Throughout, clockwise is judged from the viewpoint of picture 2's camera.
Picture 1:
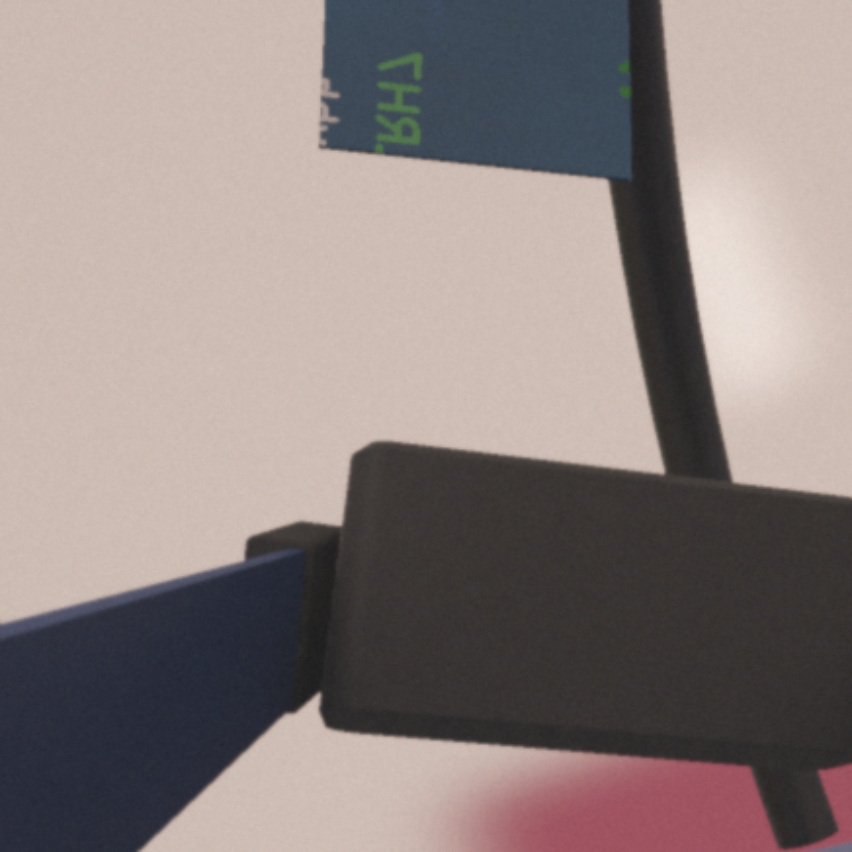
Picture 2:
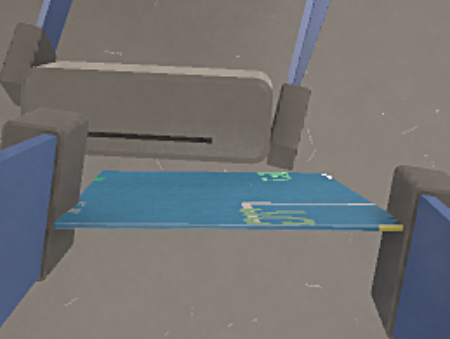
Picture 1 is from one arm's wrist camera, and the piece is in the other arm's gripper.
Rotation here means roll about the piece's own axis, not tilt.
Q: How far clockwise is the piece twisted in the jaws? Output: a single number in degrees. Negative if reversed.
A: -8
